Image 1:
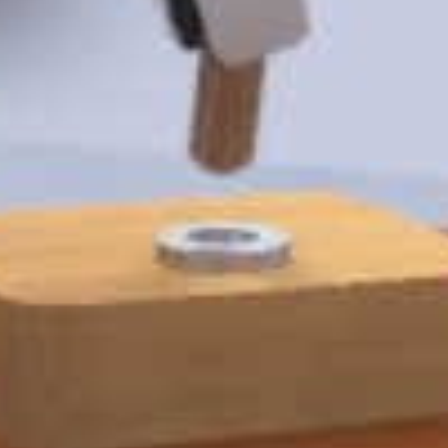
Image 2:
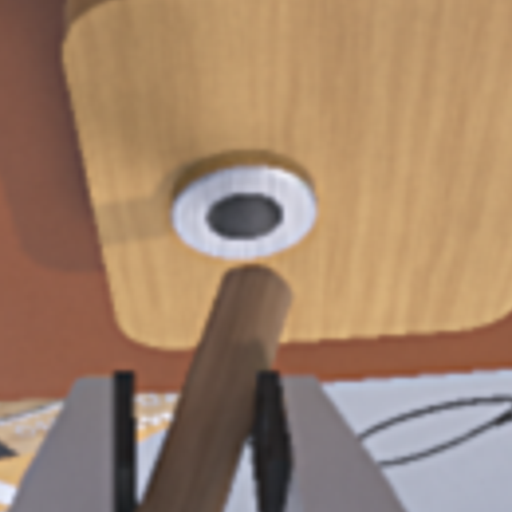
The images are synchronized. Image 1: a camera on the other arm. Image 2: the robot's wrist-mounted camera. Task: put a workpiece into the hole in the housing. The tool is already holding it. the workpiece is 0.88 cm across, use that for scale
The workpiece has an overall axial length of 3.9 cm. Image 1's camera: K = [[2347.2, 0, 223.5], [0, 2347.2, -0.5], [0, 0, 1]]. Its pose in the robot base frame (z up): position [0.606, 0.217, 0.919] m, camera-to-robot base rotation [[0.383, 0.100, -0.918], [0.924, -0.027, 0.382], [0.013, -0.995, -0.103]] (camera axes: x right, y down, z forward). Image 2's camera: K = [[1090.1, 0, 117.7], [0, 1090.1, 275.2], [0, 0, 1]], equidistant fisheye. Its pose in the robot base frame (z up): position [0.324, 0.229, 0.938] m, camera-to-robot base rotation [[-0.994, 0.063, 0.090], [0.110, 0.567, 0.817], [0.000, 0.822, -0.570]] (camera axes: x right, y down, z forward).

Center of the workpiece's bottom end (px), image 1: [219, 163]
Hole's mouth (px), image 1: [223, 235]
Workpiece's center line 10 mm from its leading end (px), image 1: [227, 97]
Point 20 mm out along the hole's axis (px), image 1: [225, 87]
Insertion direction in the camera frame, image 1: [-0.01, 0.99, 0.10]
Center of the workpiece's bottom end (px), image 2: [260, 279]
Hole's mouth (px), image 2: [244, 217]
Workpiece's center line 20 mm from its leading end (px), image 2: [211, 421]
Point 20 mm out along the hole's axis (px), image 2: [256, 356]
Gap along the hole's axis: 9.6 mm
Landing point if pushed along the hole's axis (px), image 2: [254, 215]
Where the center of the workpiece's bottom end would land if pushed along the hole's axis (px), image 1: [218, 233]

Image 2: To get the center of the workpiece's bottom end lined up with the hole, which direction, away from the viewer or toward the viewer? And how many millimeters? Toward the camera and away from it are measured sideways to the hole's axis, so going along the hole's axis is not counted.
0.1 mm away

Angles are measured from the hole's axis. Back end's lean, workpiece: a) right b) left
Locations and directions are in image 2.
b

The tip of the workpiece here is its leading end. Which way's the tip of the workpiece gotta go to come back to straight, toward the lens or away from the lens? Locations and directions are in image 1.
Toward

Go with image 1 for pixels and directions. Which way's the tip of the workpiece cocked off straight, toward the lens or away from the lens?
Away
